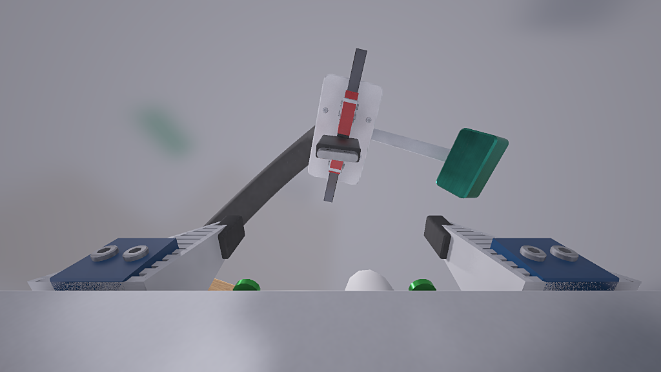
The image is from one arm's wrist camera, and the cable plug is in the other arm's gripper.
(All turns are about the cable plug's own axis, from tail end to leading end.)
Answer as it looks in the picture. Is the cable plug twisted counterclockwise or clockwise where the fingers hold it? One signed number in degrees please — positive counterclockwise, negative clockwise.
6
